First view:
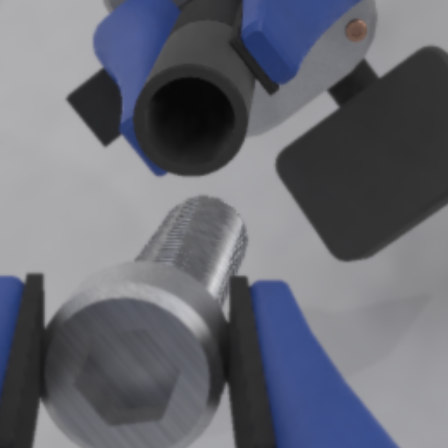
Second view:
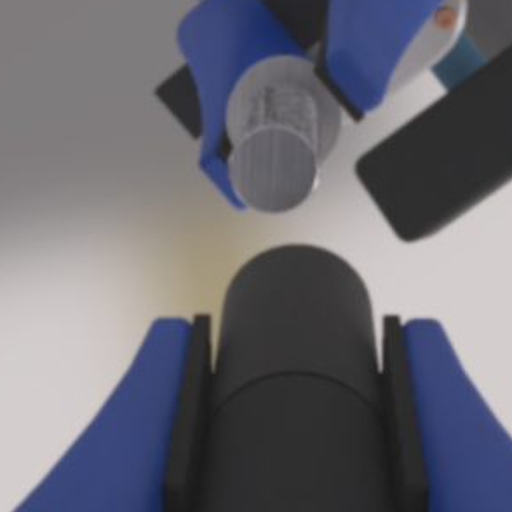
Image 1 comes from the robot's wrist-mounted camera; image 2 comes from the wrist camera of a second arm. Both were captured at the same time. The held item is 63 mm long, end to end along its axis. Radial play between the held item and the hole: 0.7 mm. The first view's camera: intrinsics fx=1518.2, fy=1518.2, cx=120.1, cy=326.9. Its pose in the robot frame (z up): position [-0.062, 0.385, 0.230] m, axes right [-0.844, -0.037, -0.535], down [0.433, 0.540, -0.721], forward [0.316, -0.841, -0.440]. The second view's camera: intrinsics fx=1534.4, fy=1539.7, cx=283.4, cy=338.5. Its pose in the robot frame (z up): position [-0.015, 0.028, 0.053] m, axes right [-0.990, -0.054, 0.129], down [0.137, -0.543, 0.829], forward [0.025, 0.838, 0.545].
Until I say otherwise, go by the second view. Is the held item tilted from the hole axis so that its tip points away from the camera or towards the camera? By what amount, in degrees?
towards, 5.8 degrees

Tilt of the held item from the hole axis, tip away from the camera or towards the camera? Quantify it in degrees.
towards, 5.8 degrees

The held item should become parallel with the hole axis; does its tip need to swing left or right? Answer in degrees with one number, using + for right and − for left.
+0.9

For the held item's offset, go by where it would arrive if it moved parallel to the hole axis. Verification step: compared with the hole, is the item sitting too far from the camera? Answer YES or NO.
NO
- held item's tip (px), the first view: x=204, y=236
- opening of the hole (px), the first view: x=189, y=121
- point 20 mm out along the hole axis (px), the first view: x=178, y=155
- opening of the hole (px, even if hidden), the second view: x=297, y=314
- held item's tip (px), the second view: x=274, y=170
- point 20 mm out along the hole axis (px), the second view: x=297, y=260
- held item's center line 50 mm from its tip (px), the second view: x=283, y=121
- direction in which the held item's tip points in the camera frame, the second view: [-0.02, 0.26, -0.96]
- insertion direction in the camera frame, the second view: [-0.01, 0.36, -0.93]
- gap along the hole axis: 24.9 mm
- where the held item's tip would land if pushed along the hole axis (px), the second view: x=270, y=227
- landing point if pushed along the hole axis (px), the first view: x=216, y=186
